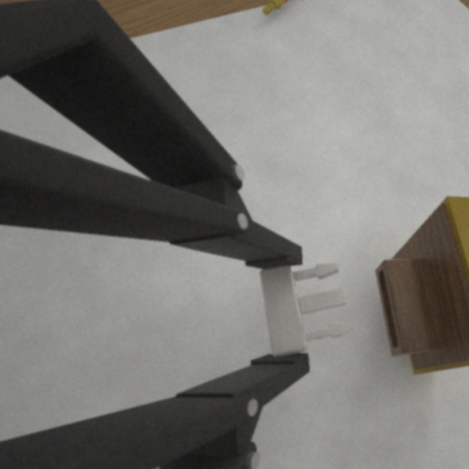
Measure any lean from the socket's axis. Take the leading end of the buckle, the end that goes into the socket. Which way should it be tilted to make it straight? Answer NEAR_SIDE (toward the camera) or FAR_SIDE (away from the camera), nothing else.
FAR_SIDE

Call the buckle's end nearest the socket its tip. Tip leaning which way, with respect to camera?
Toward the camera.

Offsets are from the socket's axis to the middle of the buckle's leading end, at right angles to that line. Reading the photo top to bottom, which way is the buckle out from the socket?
Toward the top

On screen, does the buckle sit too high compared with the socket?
Yes

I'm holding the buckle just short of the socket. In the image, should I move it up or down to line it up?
down

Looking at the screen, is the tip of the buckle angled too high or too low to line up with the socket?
Too high

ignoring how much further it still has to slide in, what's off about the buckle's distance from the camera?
it's too far

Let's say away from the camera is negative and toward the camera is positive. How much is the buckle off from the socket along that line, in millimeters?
-3.6 mm

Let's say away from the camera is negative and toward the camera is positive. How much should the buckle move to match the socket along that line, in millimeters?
+3.6 mm
